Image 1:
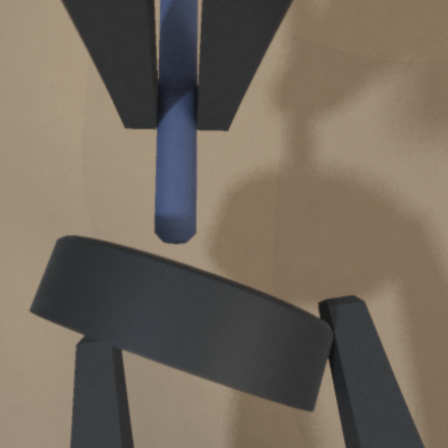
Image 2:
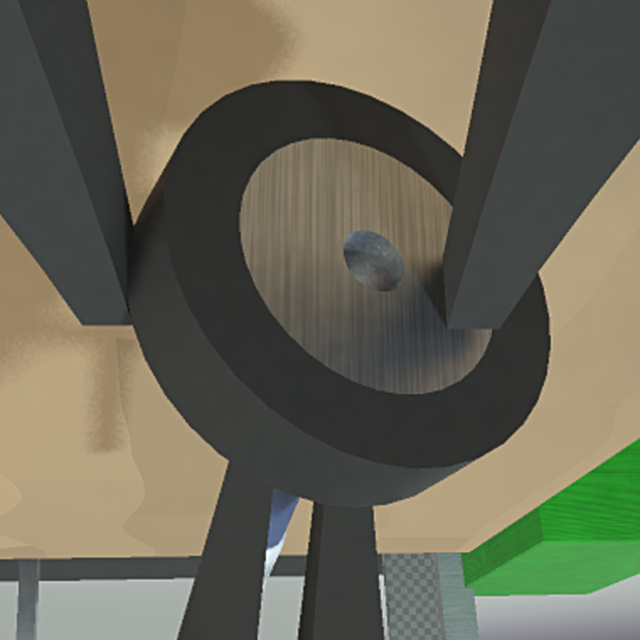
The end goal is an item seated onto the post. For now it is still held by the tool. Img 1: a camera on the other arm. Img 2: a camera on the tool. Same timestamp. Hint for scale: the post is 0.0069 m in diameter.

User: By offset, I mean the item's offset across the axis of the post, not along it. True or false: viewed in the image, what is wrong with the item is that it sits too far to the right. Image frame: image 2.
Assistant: False

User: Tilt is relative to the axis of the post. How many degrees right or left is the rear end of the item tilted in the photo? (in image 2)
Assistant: 17° right.

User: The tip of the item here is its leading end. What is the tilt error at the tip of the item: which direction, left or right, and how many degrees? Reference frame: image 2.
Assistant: Left, 17°
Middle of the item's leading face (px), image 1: [193, 284]
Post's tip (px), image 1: [175, 242]
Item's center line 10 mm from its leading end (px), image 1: [172, 346]
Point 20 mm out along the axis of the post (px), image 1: [172, 372]
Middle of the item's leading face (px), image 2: [318, 317]
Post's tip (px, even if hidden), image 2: [332, 350]
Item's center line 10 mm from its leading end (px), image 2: [364, 270]
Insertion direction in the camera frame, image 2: [-0.15, 0.44, 0.89]
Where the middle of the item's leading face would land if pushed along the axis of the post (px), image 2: [307, 348]
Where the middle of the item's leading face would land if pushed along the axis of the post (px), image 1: [193, 242]

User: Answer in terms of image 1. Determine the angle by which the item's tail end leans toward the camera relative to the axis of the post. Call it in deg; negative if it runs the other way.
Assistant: -1

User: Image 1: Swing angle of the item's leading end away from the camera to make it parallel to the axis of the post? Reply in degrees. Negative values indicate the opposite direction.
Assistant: +1
